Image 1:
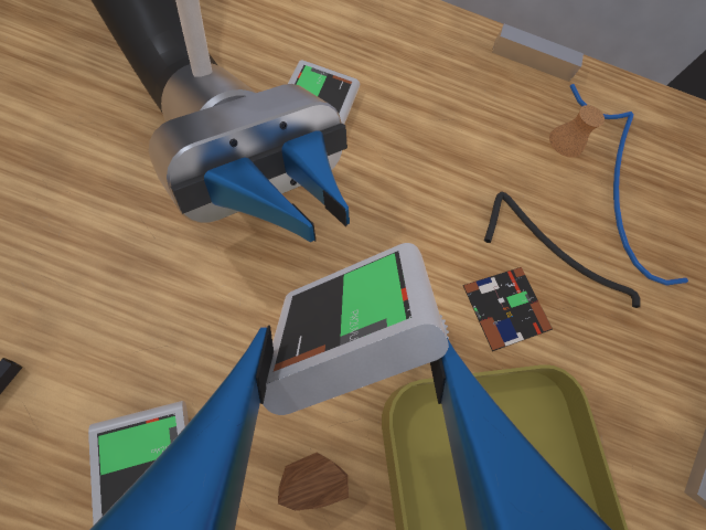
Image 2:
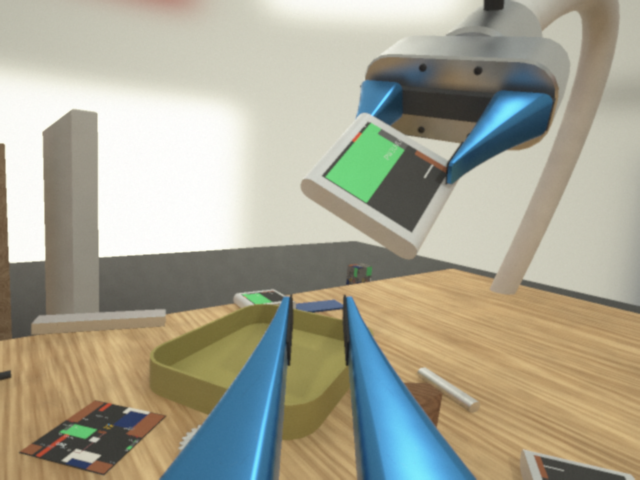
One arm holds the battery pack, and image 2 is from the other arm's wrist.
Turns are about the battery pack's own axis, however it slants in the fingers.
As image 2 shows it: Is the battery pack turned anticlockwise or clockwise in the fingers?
Clockwise
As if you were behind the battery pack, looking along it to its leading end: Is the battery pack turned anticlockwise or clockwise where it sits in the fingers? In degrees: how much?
Anticlockwise, 26.4 degrees
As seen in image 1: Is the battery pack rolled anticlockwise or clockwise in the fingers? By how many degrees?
Anticlockwise, 26.4 degrees
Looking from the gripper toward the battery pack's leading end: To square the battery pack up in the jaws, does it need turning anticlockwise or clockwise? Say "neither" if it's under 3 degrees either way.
Clockwise
